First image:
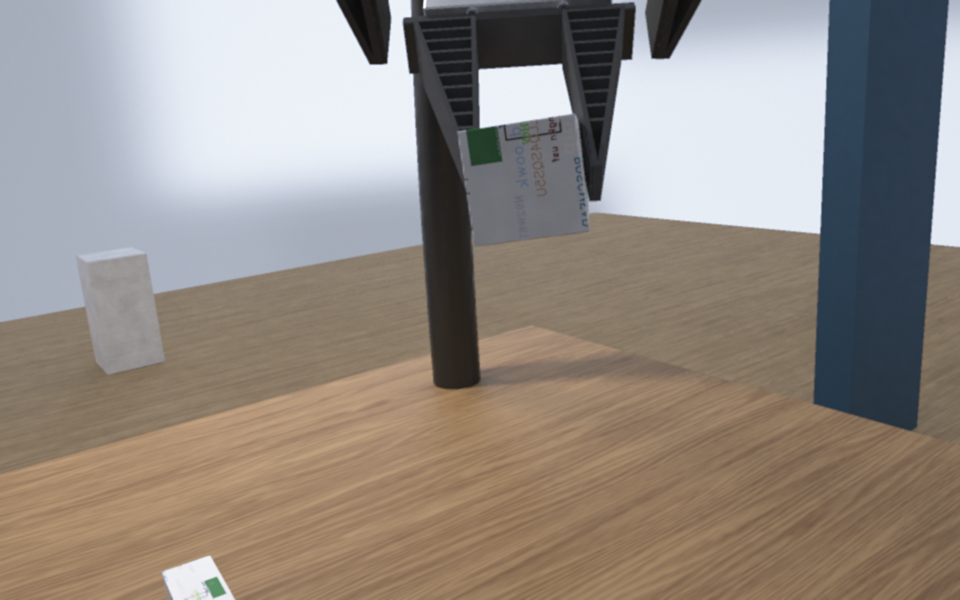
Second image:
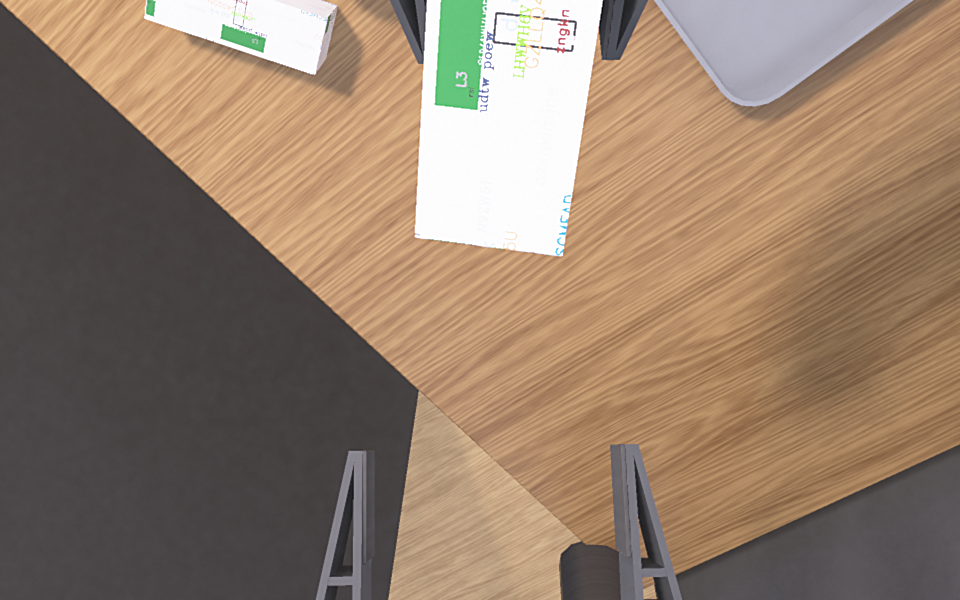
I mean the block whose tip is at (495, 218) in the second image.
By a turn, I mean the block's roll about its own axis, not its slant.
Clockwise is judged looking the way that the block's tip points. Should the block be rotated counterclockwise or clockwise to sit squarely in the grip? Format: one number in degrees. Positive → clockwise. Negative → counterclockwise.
-5.1
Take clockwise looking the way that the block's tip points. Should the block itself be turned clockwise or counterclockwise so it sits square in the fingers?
counterclockwise
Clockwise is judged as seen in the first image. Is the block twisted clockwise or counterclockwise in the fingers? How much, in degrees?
counterclockwise, 5.1°
